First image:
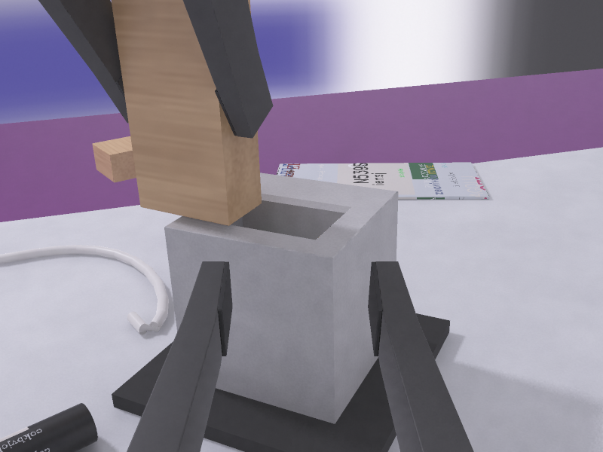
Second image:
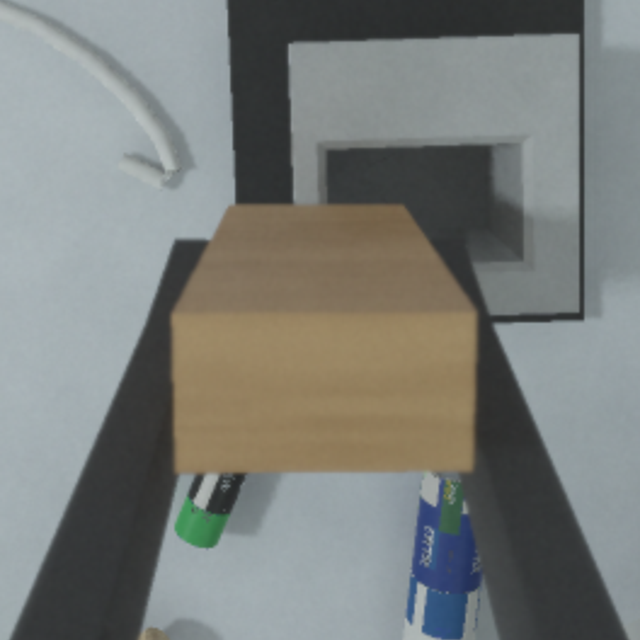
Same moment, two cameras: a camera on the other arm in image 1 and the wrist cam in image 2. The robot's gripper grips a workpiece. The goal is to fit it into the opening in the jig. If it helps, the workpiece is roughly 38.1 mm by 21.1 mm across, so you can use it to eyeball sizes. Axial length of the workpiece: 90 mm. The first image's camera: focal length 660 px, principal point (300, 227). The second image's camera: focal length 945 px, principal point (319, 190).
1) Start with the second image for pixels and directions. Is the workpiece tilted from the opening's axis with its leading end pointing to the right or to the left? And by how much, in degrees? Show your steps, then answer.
Leading end at (316, 251)
50 mm back along its center line: (319, 311)
If it were straight, that would be at (315, 305)
The difference has a component of 4.6 px to the right
At about 5.96 px/mm, that's 4.6 / 5.96 = 0.8 mm
Its rear end leans asin(0.8 / 50) = 1° that way, so its leading end points to the left
Answer: Left, 1°
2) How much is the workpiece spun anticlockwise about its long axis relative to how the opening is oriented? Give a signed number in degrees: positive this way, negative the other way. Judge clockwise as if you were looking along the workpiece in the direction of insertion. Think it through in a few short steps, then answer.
Across its leading end, its midline runs from (229, 252) to (402, 251)
Matched to the opening, that would run from (229, 254) to (402, 248)
So it's rolled about 2° clockwise
Answer: -2
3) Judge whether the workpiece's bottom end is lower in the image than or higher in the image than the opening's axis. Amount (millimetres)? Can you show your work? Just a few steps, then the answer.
Leading end at (316, 251), opening at (426, 206)
Gap along the axis ≈ 2.3 mm
Pushed straight in, it lands at (316, 250)
Its miss has a component of 43.3 px toward the bottom of the picture
Scale that way ≈ 4.45 px/mm
Offset = 43.3 / 4.45 = 9.7 mm
Answer: Lower, 9.7 mm
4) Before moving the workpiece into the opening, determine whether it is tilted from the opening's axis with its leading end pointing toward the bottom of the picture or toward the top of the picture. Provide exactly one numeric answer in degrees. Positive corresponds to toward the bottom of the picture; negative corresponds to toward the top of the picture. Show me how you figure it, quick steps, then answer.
Leading end at (316, 251)
50 mm back along its center line: (319, 311)
If it were straight, that would be at (315, 305)
The difference has a component of 6.1 px toward the bottom of the picture
At about 5.83 px/mm, that's 6.1 / 5.83 = 1.0 mm
Its rear end leans asin(1.0 / 50) = 1° that way, so its leading end points toward the top of the picture
Answer: -1
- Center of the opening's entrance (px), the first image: (273, 212)
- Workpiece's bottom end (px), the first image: (201, 205)
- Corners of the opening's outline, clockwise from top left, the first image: (201, 217), (240, 192), (345, 208), (313, 236)
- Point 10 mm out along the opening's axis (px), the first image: (272, 186)
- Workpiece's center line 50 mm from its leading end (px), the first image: (187, 65)
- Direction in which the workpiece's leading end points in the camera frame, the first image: [0.03, 0.90, 0.42]
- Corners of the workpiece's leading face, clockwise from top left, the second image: (228, 204), (403, 204), (401, 298), (230, 298)
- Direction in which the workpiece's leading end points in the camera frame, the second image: [-0.02, -0.14, 0.99]
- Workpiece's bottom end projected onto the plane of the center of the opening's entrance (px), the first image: (201, 211)
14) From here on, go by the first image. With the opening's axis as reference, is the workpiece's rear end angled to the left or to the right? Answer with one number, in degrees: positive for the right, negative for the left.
0
